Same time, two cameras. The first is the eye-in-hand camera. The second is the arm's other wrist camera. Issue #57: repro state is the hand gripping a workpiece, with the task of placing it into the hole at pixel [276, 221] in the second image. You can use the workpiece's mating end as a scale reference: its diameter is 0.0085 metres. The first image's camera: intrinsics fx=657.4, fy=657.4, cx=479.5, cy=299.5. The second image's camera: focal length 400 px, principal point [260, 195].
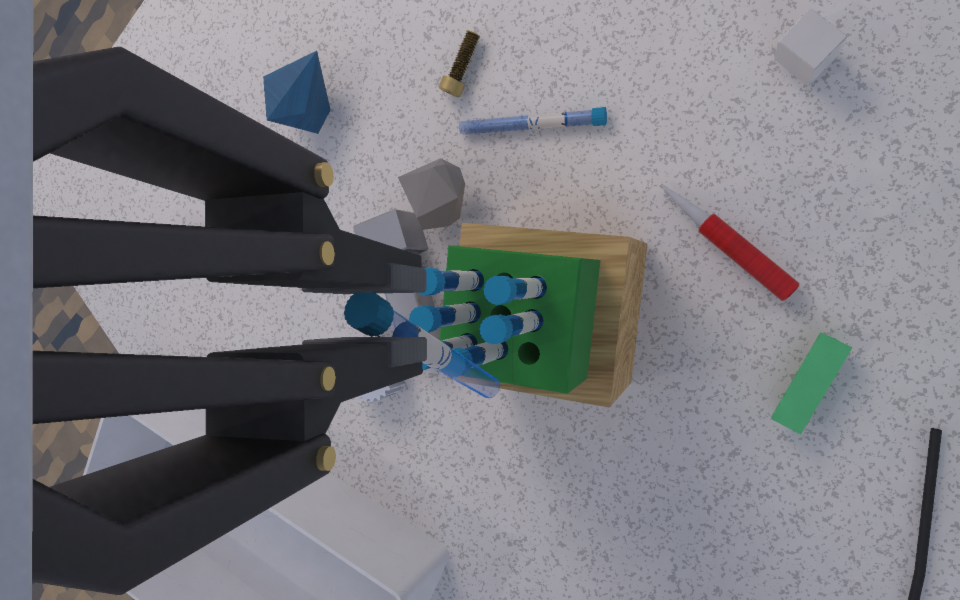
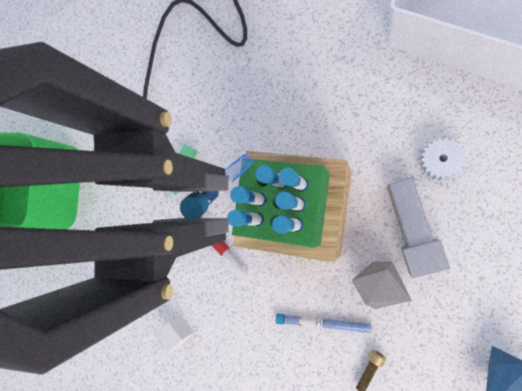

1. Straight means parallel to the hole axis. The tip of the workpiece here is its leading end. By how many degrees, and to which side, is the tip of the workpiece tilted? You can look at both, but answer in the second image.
1.7° to the left
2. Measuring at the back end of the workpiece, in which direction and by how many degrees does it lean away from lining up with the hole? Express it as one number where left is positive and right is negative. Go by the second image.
-1.7°
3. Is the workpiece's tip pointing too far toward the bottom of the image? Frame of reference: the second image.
No
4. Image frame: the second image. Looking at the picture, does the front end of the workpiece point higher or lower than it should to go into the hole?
higher
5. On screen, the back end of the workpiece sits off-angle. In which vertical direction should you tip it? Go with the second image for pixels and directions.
Up
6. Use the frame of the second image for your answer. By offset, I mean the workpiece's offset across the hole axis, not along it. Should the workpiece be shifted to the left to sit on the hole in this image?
No
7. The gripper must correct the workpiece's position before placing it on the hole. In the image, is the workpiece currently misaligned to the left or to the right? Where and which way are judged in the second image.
To the left
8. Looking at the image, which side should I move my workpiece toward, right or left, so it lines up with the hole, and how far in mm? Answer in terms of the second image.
Right, 8.7 mm
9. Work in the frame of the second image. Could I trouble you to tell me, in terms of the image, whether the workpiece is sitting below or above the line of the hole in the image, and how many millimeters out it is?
Above, 38.9 mm
